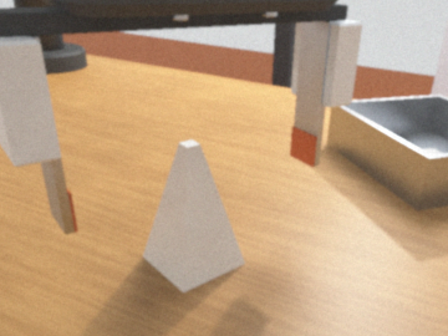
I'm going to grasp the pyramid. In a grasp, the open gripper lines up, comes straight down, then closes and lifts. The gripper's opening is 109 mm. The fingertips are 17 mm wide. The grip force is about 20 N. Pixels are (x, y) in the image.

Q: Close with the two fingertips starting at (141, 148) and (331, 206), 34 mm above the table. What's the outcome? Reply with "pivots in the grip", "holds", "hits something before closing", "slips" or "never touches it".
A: never touches it
